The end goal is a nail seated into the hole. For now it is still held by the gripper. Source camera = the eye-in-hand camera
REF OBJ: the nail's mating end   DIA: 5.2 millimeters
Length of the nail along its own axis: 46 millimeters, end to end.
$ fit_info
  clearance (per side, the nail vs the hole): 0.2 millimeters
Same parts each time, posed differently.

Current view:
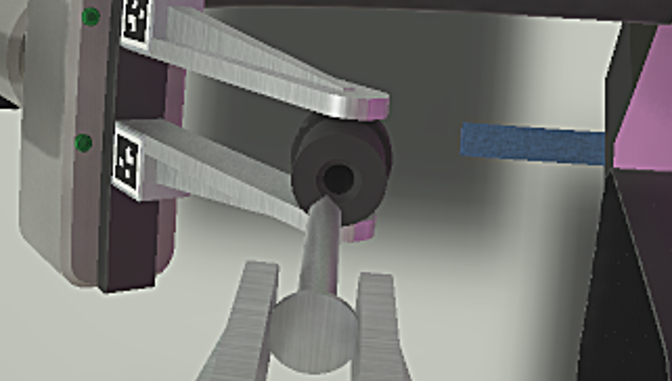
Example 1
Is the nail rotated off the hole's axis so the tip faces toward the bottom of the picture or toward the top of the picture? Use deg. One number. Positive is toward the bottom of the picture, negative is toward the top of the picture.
-6
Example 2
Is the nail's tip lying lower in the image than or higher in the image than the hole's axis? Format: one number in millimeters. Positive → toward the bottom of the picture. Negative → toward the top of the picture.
1.1

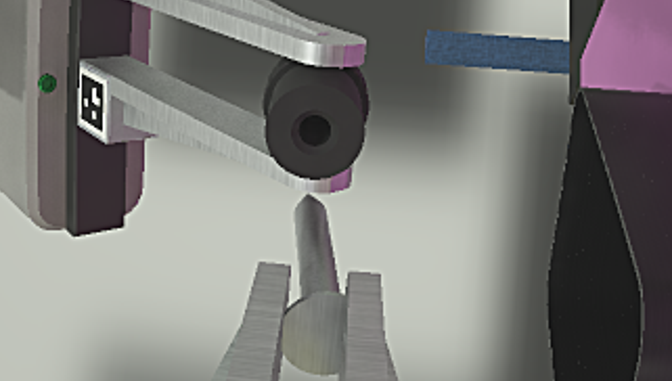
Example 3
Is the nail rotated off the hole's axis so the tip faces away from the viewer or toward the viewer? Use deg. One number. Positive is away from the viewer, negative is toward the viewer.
-1
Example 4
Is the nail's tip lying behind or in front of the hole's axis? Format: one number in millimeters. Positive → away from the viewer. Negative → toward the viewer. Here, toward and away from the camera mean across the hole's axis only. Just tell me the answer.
10.0

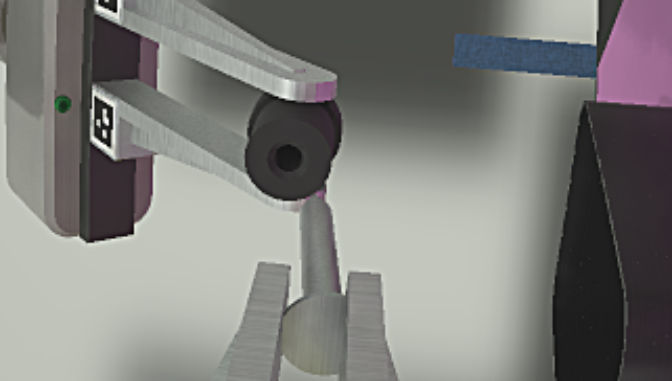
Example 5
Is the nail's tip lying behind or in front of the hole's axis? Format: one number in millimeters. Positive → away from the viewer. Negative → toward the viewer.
-2.4

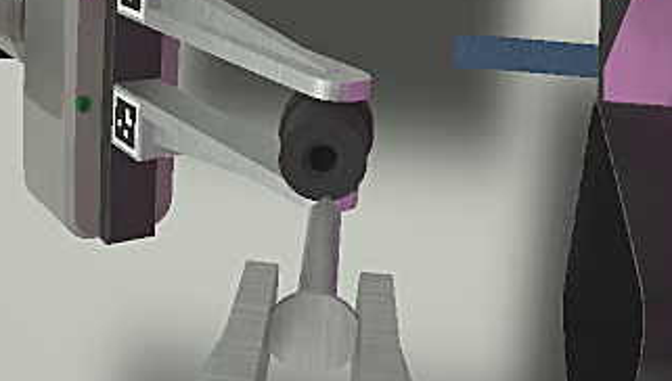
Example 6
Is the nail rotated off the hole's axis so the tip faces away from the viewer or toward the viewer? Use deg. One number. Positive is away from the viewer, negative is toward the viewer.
0
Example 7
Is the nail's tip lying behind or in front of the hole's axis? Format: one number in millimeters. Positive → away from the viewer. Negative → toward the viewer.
-0.6

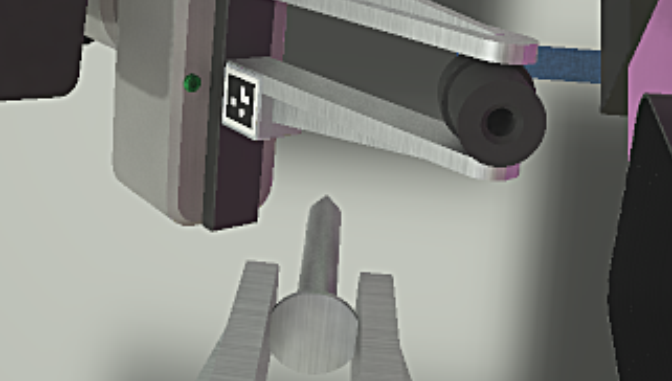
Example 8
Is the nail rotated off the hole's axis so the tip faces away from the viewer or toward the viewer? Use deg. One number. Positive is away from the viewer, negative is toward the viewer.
0
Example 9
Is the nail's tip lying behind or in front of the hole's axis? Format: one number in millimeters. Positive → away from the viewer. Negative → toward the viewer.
0.5

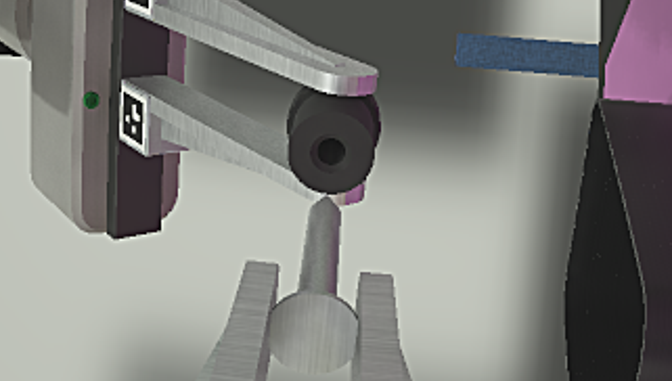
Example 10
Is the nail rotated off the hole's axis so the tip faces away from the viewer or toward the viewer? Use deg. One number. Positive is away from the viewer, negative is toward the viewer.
0
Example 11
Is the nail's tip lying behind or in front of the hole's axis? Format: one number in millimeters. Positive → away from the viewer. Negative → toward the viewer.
0.0
